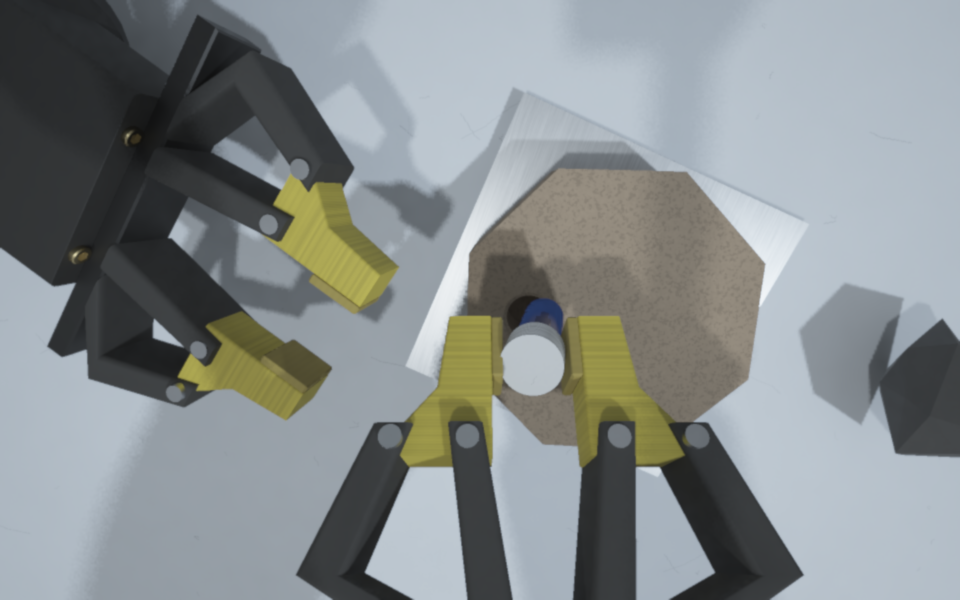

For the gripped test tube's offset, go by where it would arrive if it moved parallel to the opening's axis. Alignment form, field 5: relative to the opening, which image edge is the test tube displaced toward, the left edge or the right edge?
Right edge
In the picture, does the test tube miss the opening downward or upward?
It misses upward in the picture.
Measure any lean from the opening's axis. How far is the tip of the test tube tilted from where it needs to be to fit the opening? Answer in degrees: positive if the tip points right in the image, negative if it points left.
+7.4°
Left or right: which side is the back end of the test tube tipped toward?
Left
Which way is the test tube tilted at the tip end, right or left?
Right
